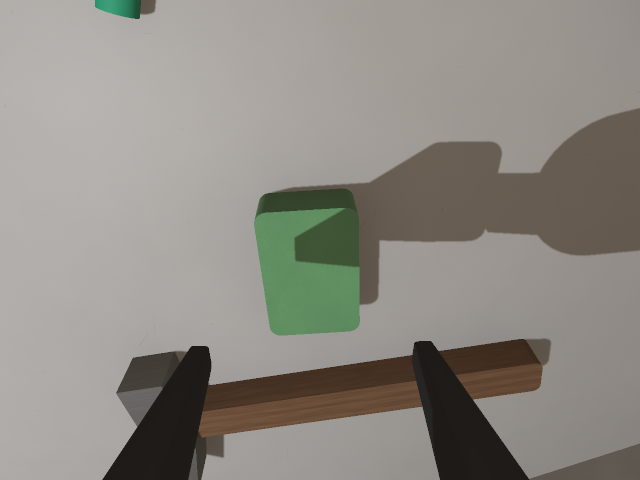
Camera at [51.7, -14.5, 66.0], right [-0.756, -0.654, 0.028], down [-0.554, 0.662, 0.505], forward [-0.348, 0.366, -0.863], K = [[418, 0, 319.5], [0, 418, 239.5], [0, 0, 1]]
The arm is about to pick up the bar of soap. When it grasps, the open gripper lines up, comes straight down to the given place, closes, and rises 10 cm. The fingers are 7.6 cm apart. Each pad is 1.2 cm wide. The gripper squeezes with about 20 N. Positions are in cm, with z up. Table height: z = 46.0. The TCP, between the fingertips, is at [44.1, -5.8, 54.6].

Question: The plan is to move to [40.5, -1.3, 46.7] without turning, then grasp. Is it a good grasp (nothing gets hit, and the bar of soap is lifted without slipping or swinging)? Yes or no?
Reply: No
